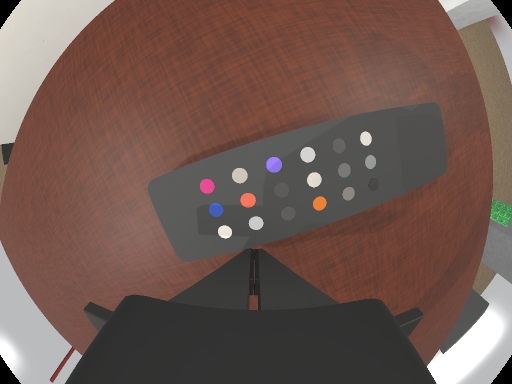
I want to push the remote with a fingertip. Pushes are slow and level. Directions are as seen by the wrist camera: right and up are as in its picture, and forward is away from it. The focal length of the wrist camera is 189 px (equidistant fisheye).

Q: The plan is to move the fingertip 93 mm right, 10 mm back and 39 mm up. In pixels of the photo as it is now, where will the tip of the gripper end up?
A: (402, 187)

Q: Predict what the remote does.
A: It slides along with almost no turn.

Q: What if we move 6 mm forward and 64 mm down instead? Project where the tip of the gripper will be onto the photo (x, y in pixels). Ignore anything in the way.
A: (254, 332)

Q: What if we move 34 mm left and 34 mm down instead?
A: (202, 302)
